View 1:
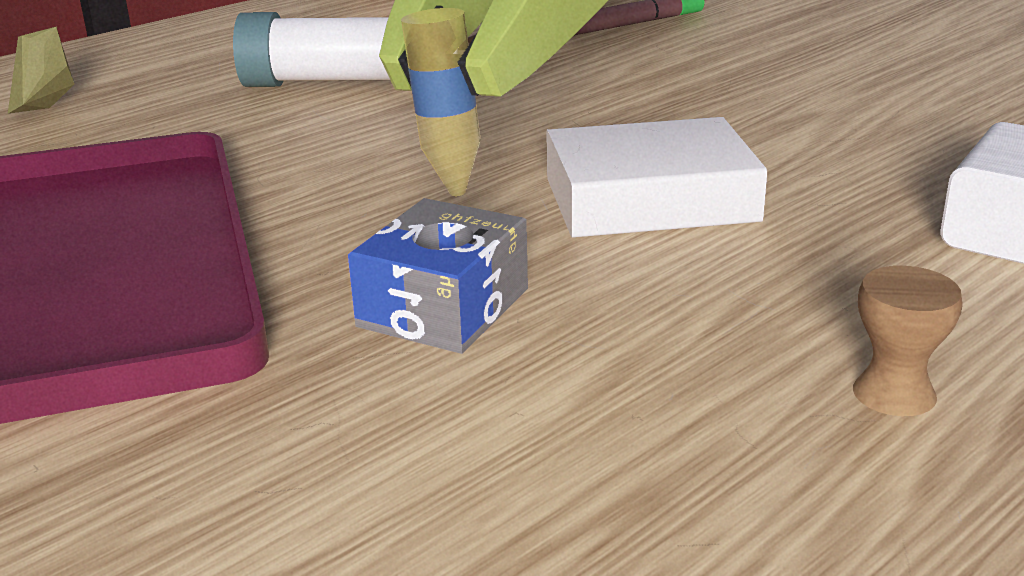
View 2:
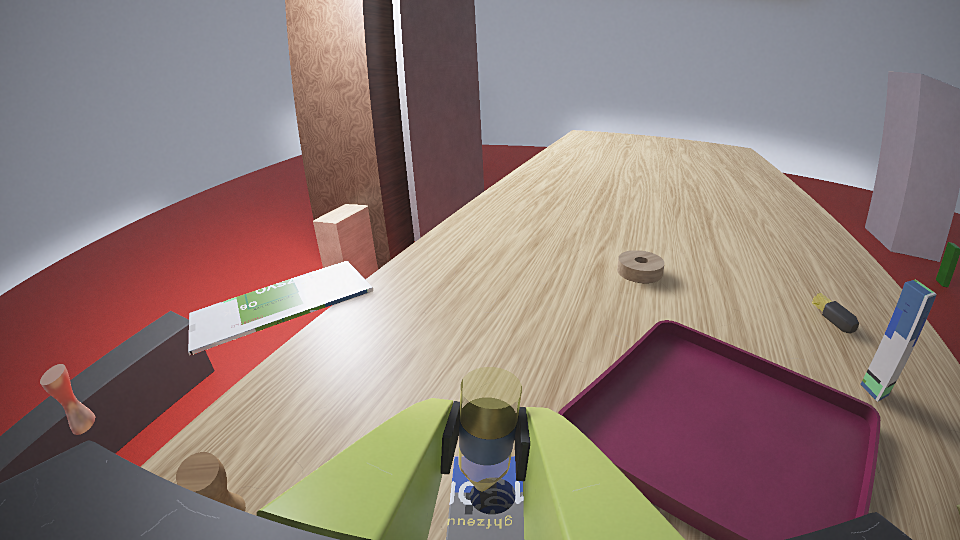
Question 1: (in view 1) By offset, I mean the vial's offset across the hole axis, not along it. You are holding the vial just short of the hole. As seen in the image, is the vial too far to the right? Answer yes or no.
Yes

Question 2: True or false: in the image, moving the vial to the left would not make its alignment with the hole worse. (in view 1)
True

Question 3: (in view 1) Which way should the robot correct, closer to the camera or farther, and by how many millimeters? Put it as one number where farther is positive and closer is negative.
-1.4 mm

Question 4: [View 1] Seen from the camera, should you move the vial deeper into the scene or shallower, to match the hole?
Shallower

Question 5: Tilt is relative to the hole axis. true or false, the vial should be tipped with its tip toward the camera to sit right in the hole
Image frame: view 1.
false

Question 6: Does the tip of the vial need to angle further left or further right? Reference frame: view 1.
Further left

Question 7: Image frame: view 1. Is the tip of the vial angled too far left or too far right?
Too far right

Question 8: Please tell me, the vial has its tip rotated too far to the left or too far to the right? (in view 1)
Too far to the right.
